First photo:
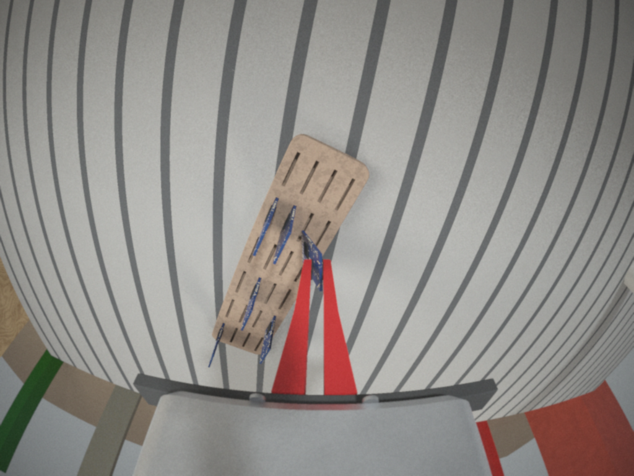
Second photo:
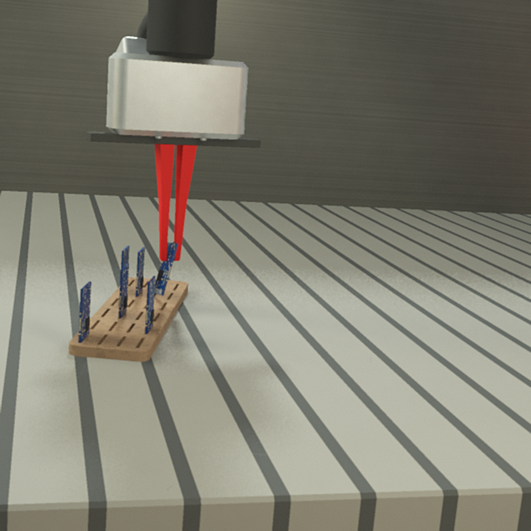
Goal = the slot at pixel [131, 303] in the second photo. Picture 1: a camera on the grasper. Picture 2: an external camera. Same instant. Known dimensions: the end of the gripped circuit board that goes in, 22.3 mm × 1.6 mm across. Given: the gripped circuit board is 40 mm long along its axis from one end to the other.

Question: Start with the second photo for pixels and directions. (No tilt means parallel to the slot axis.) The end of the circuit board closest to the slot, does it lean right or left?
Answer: It leans left.
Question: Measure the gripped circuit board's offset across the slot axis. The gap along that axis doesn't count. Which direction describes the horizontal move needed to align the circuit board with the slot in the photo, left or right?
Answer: Left
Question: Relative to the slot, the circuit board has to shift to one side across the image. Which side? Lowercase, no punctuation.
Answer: left
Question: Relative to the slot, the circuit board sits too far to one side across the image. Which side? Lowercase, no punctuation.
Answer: right
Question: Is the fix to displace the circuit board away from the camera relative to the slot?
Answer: No
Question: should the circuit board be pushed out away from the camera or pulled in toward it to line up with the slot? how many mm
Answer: pulled in toward the camera, 17.2 mm
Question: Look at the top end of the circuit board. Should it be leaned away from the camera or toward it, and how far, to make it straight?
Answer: Toward the camera, 14 degrees
